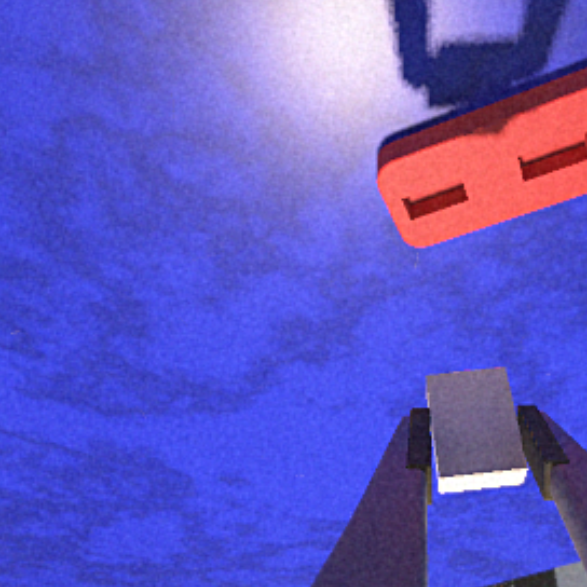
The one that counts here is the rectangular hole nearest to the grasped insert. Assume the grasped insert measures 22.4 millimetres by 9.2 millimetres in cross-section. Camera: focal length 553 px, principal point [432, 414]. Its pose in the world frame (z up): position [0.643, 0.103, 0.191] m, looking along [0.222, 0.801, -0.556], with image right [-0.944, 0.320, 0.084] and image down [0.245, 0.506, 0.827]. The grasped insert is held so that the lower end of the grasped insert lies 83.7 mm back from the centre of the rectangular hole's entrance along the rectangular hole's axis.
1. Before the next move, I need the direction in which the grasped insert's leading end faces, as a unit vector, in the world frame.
[0.01, -0.09, -1.00]

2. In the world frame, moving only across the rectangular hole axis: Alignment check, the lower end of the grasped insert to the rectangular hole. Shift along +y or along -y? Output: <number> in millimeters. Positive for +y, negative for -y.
0

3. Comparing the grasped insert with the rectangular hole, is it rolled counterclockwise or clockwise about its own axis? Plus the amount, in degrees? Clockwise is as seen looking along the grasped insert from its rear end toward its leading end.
clockwise, 18°

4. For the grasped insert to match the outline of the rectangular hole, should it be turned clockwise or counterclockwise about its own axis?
counterclockwise

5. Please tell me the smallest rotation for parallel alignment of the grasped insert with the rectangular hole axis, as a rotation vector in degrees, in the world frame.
[5, 0, 0]

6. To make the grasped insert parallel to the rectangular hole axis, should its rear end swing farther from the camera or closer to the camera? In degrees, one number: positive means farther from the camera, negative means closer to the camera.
-5

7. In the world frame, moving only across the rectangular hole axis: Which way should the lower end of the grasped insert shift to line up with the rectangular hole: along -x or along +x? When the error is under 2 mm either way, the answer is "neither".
neither

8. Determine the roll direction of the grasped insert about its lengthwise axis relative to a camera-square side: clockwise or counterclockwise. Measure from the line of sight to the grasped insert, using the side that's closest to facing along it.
clockwise

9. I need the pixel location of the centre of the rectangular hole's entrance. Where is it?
[435, 199]

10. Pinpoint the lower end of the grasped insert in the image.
[464, 378]

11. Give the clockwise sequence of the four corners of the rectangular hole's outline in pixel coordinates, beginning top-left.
[401, 199], [461, 177], [469, 200], [410, 220]

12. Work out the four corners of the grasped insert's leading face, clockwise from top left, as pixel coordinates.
[427, 374], [502, 366], [499, 382], [427, 389]

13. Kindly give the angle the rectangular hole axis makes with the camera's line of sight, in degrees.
35°

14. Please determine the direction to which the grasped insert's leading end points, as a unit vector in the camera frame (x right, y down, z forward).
[-0.12, -0.87, 0.48]

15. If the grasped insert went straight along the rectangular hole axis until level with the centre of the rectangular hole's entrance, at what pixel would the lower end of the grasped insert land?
[438, 198]

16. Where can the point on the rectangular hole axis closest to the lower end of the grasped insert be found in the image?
[460, 379]
